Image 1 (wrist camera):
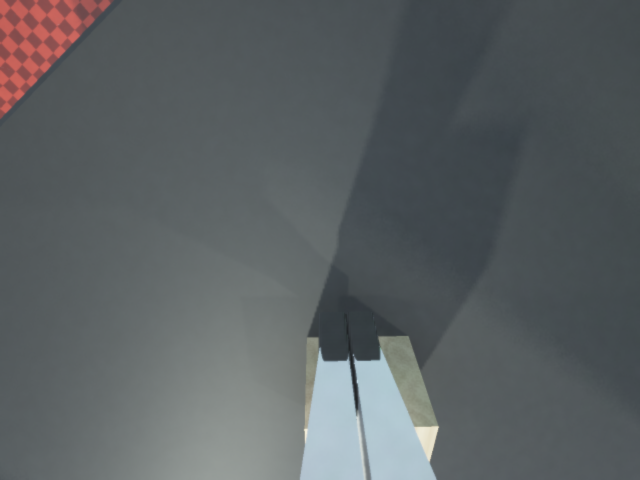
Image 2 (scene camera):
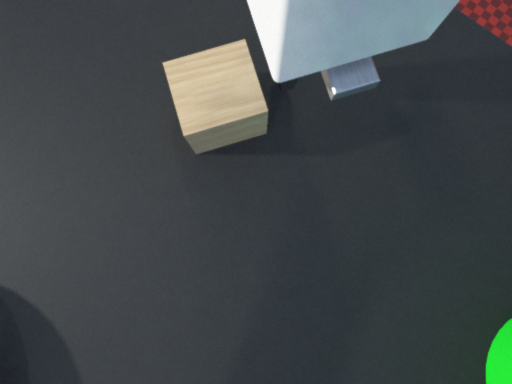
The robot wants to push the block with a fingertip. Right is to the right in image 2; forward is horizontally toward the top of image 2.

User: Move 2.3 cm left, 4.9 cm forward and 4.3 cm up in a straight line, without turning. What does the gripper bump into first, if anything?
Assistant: Nothing
